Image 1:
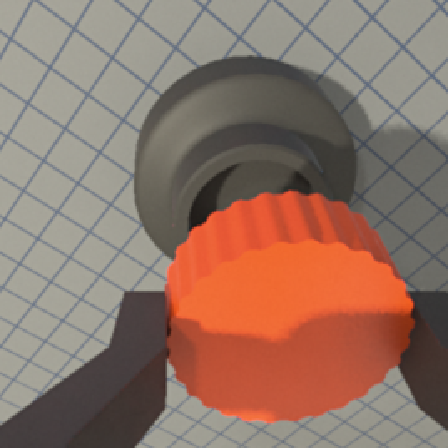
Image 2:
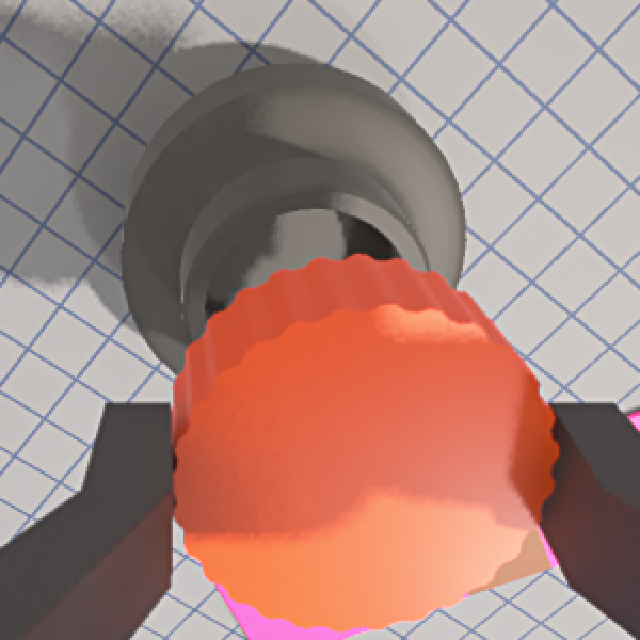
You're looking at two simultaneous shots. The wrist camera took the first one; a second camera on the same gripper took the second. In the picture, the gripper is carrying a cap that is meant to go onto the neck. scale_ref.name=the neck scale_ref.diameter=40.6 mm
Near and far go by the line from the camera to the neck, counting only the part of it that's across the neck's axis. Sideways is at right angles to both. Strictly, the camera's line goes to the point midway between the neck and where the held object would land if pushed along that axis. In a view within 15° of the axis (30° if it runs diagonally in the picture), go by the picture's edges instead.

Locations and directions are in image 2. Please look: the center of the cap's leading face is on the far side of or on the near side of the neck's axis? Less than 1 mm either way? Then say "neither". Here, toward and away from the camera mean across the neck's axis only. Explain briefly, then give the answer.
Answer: Image 2: leading end at [338, 419], neck at [307, 308]
Image 1: leading end at [274, 289], neck at [253, 222]
Let g be the gap along the axis, d the offset away from image 2's camera, and s the offset to the right in image 2
s ≈ -0.6 mm
In image 2 it looks 15.4 mm out along the axis: 0.44 g + 0.9 d = 15.4
In image 1 it looks 14.7 mm out along the axis: 0.5 g - 0.86 d + 0.03 s = 14.7
Solving: g = 32.0 mm, d = 1.5 mm
Answer: Far side
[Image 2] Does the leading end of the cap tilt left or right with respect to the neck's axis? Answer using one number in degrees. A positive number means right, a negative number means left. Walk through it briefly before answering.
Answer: Leading end at [338, 419]
10 mm back along its center line: [352, 457]
If it were straight, that would be at [351, 460]
The difference has a component of 1.2 px right
At about 8.06 px/mm, that's 1.2 / 8.06 = 0.1 mm
Its tail end leans asin(0.1 / 10) = 1° that way, so its leading end points left
Answer: -1
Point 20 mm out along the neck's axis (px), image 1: [264, 265]
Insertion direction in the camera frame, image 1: [0.00, -0.61, 0.79]
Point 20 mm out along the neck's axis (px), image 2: [326, 367]
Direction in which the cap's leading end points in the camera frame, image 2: [0.00, -0.50, 0.86]
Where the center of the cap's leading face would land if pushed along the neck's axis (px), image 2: [306, 318]
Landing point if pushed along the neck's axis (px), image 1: [254, 216]
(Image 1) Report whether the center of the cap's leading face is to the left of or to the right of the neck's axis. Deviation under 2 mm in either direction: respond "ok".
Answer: ok
